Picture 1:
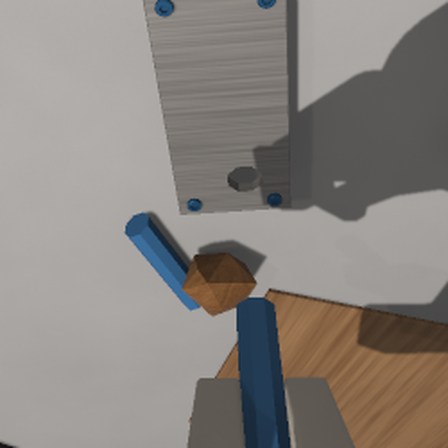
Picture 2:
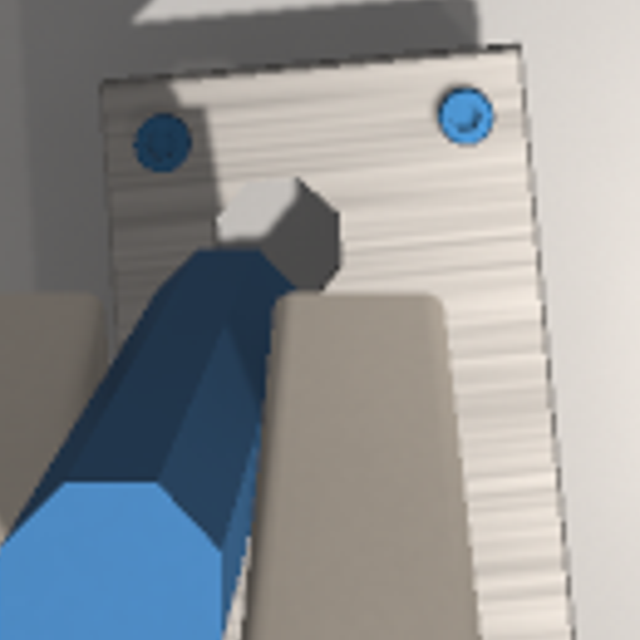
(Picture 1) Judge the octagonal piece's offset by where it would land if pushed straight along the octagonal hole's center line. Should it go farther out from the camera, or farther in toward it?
Farther in toward the camera, 3.0 mm.
